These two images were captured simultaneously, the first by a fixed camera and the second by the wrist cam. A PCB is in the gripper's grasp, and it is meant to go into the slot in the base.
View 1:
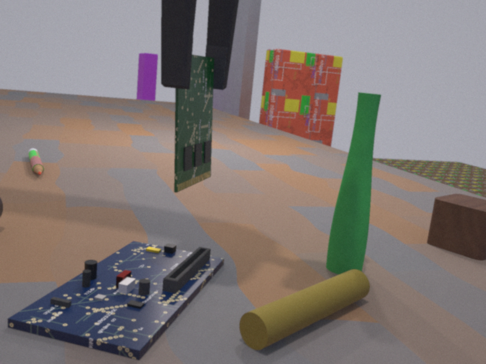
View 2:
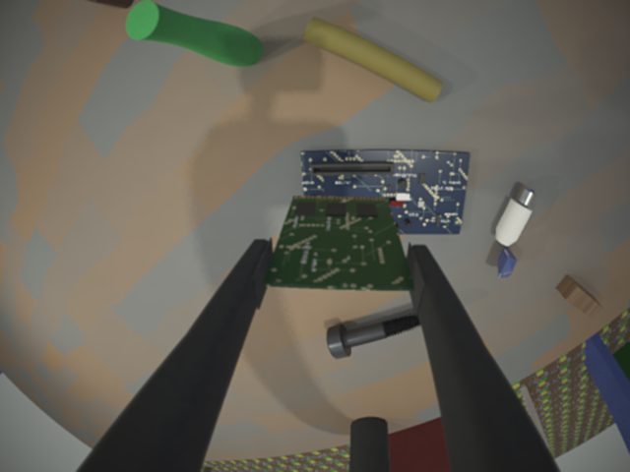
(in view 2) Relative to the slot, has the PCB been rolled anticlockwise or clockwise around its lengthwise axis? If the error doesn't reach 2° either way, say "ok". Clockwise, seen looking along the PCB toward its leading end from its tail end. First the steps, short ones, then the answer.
Across its leading end, its midline runs from [294, 196] to [386, 199]
Matched to the slot, that would run from [294, 198] to [386, 197]
So it's rolled about 3° clockwise
=> Clockwise
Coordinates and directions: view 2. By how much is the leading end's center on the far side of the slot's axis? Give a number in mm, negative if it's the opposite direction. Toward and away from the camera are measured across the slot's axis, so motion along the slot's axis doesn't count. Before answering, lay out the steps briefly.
View 2: leading end at [340, 197], slot at [352, 169]
View 1: leading end at [193, 184], slot at [189, 261]
Let g be the gap along the axis, d the offset away from view 2's camera, and s the offset to the right in view 2
s ≈ -7.3 mm
In view 2 it looks 13.6 mm out along the axis: 0.26 g + 0.96 d + 0.07 s = 13.6
In view 1 it looks 42.6 mm out along the axis: 0.93 g + 0.12 d - 0.35 s = 42.6
Solving: g = 42.7 mm, d = 3.1 mm
=> 3.1
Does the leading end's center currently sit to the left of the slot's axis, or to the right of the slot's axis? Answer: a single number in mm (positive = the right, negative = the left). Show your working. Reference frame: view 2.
Leading end at [340, 197], slot at [352, 169]
Gap along the axis ≈ 42.7 mm
Pushed straight in, it lands at [341, 174]
Its miss has a component of 11.4 px to the left
Scale that way ≈ 1.57 px/mm
Offset = 11.4 / 1.57 = 7.3 mm
=> -7.3
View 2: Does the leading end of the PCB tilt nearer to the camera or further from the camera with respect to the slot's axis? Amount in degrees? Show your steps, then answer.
If it were straight, the PCB would be seen about 20° from end-on
It's seen about 24° from end-on
Its tail end leans 24 - 20 = 4° further from the camera, so its leading end points nearer to the camera
=> Nearer, 4°
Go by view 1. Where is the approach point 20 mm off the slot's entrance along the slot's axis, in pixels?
[191, 227]
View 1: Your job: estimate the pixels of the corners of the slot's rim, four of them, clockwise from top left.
[168, 277], [201, 247], [206, 248], [174, 278]
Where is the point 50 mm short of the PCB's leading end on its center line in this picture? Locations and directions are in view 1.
[195, 92]
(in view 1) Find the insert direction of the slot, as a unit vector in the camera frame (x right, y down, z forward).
[-0.10, 0.97, 0.21]
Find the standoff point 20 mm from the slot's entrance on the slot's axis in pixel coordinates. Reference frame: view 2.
[353, 178]
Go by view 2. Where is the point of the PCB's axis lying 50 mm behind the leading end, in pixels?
[339, 253]
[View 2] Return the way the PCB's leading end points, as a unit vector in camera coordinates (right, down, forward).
[0.08, -0.51, 0.85]
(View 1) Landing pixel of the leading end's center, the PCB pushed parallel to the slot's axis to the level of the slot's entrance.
[188, 256]
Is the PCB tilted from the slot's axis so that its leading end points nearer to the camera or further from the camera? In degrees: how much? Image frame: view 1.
Nearer, 1°
